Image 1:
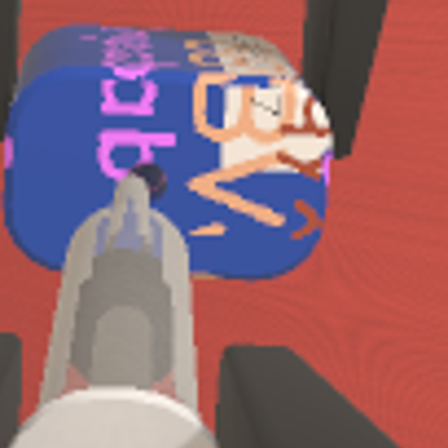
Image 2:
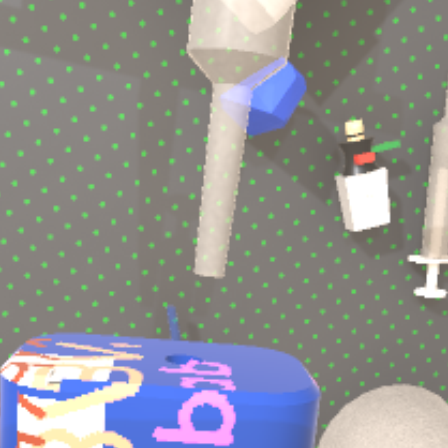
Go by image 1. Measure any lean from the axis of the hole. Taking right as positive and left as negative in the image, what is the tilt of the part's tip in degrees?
3°
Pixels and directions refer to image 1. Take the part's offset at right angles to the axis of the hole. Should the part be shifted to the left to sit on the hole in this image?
No
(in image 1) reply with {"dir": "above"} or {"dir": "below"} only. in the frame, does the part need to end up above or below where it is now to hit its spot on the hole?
{"dir": "below"}
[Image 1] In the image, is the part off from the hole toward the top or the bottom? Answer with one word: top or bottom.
top
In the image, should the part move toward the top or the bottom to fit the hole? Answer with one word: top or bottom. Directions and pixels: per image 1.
bottom
